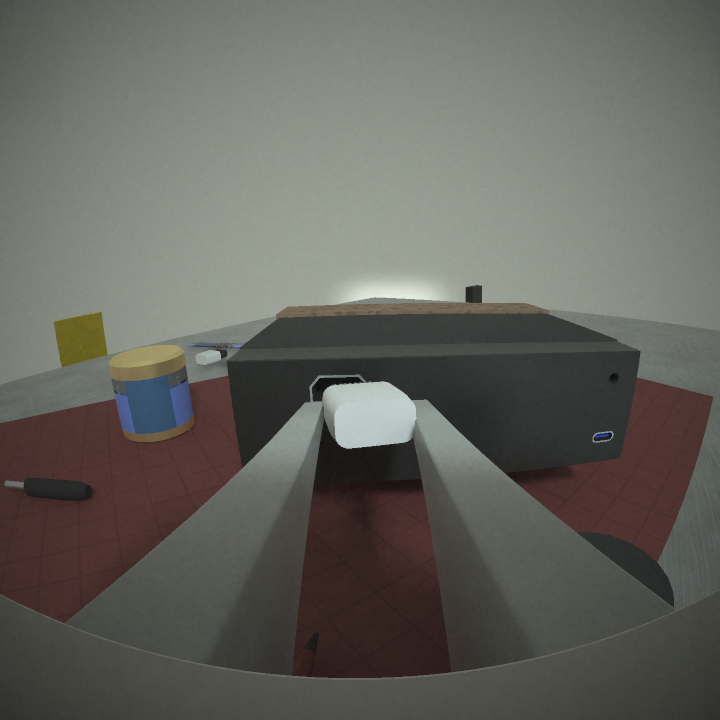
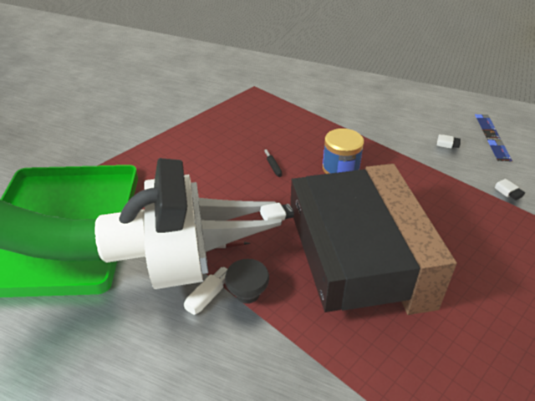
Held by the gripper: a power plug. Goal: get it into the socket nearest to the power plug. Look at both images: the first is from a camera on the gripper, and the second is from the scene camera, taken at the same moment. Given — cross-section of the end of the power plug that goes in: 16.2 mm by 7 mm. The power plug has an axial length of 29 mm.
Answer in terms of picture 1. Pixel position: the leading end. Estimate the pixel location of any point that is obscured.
(352, 395)

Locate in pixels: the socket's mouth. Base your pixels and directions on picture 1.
(339, 389)

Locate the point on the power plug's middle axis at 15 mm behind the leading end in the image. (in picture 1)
(363, 407)

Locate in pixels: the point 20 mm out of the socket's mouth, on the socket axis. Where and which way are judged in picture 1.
(335, 415)

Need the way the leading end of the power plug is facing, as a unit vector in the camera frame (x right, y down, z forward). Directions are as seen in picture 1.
[-0.19, -0.11, 0.98]

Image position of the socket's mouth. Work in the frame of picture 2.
(298, 207)

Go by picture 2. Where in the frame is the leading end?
(290, 209)

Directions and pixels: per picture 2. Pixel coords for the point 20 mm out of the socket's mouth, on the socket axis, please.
(279, 209)

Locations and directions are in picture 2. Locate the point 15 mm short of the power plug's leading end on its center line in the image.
(277, 212)

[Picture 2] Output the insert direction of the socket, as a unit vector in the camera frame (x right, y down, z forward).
[0.98, -0.12, 0.14]

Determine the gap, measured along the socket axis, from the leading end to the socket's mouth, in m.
0.0092 m

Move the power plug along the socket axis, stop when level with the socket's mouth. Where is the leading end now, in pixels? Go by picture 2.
(299, 208)

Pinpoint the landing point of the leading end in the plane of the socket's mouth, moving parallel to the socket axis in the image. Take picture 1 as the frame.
(353, 384)

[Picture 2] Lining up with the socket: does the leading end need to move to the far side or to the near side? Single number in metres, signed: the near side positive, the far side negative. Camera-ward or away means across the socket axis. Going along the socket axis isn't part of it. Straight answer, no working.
-0.0040

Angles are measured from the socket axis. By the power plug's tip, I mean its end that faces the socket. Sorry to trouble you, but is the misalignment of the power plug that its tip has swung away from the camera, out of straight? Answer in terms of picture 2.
Yes

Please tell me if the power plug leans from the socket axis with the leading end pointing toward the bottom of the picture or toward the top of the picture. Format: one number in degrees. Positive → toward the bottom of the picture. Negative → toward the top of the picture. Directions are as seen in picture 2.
-2
